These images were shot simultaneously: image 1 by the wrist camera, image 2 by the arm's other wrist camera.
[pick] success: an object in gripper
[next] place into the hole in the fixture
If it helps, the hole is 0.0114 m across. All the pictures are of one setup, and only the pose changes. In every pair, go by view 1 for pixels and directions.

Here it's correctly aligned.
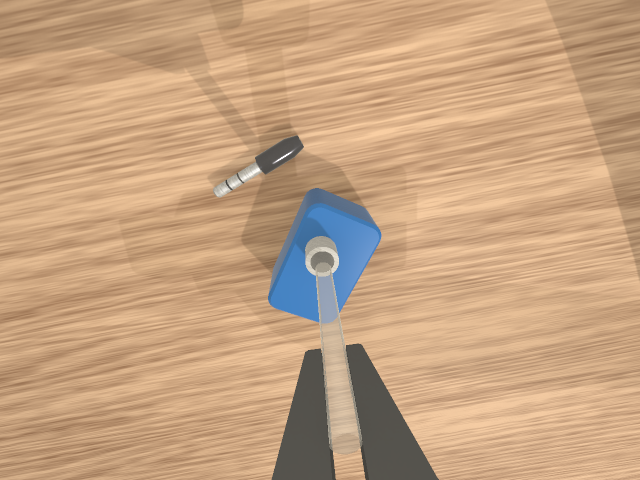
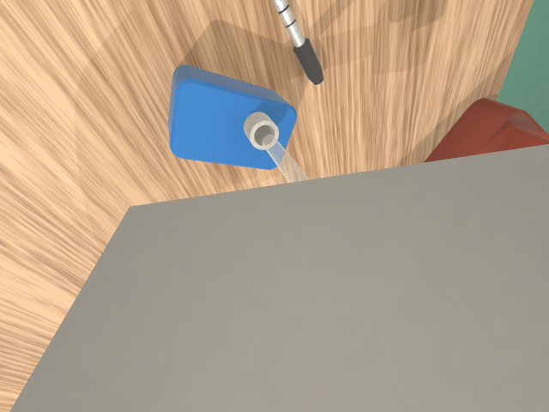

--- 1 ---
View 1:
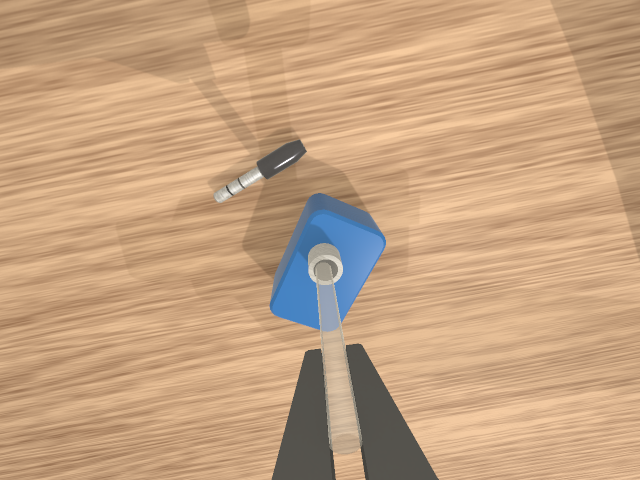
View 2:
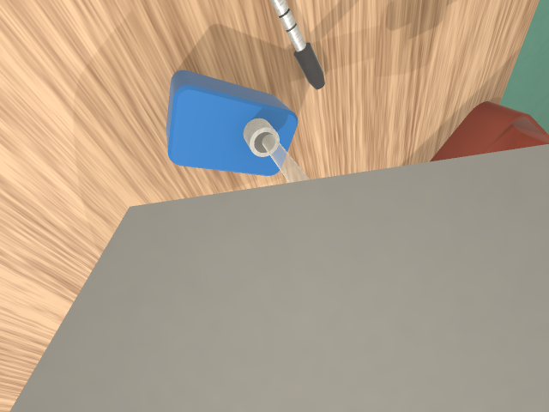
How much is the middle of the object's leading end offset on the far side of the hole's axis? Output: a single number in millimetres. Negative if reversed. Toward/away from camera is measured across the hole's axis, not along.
-1.8
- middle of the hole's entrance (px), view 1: [325, 270]

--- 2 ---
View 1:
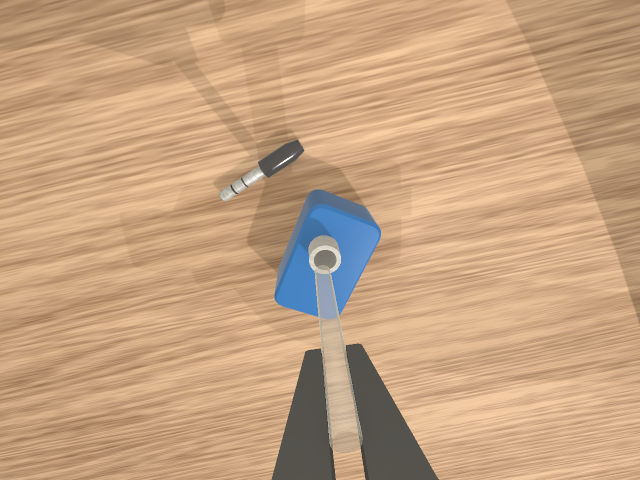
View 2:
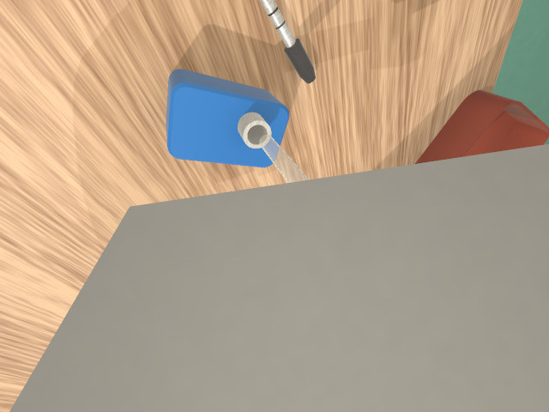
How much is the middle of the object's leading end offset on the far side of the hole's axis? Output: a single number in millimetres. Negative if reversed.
-1.1
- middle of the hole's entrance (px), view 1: [325, 260]

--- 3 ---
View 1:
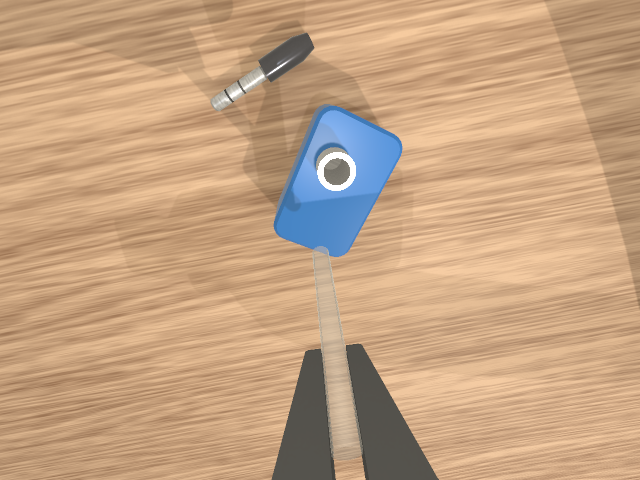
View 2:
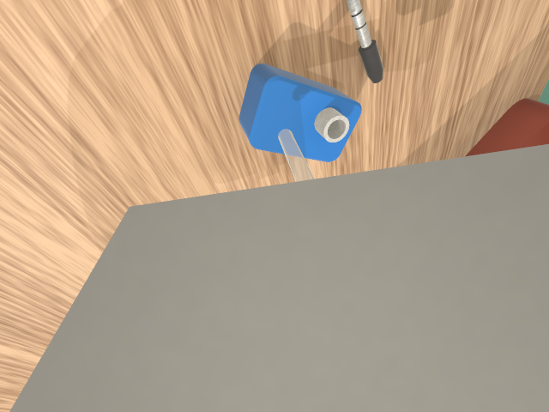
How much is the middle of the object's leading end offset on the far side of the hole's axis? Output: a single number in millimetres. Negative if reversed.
31.0
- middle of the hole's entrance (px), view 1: [336, 172]

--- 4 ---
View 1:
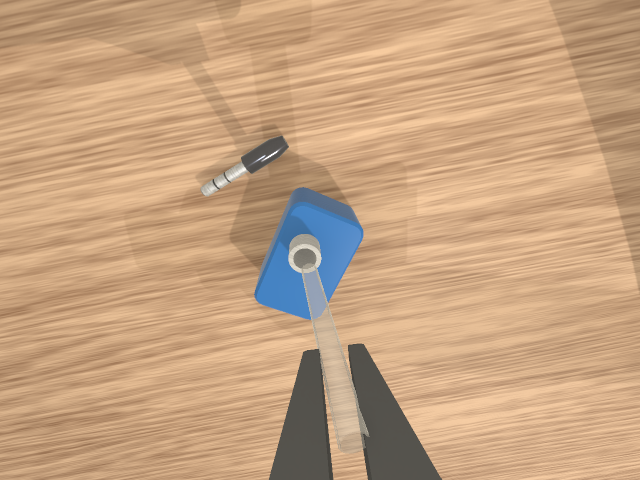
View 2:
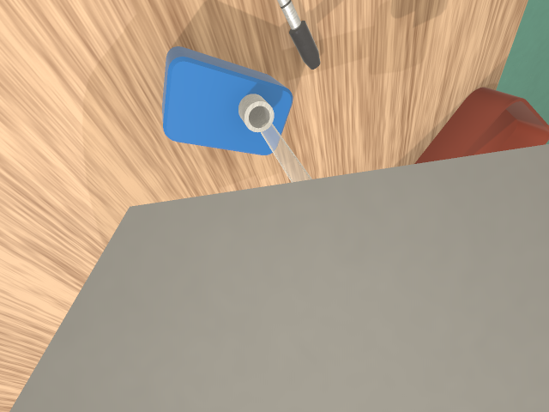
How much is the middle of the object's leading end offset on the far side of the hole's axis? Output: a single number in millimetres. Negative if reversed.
-0.2
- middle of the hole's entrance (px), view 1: [304, 258]

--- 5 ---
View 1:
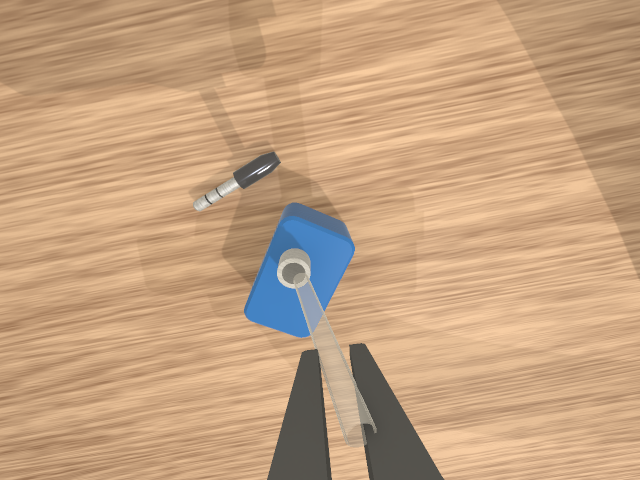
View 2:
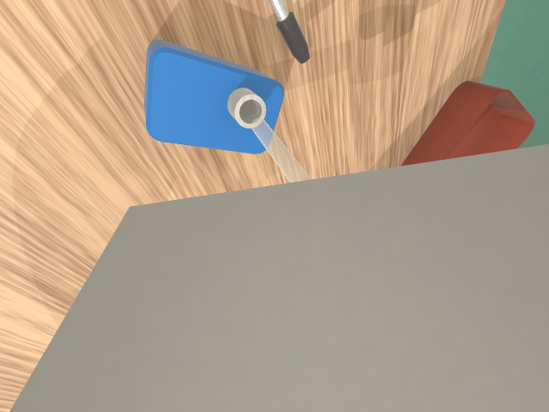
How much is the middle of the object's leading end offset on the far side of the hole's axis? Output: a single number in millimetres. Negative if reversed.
-0.8
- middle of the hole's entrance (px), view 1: [293, 273]
